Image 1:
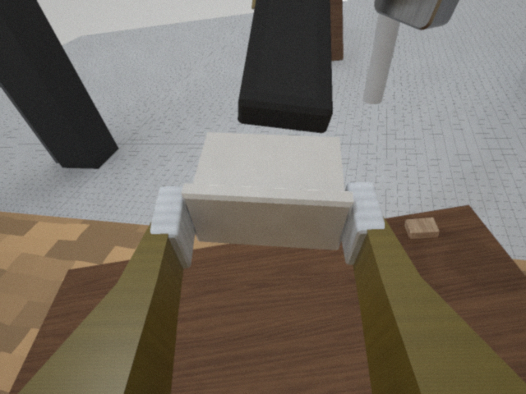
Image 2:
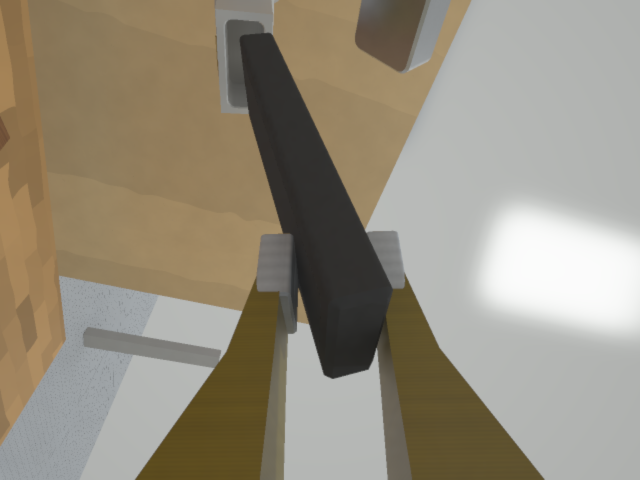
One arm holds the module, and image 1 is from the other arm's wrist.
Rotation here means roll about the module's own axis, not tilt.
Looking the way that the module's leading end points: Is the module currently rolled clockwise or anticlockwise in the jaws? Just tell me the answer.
clockwise
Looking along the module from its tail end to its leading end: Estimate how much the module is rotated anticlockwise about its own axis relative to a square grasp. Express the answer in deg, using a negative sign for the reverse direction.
-3
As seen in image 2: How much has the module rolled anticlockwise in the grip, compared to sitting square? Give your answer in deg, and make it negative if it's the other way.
-3
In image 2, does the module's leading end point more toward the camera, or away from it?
away
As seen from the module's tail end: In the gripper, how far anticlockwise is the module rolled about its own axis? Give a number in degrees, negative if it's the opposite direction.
-3
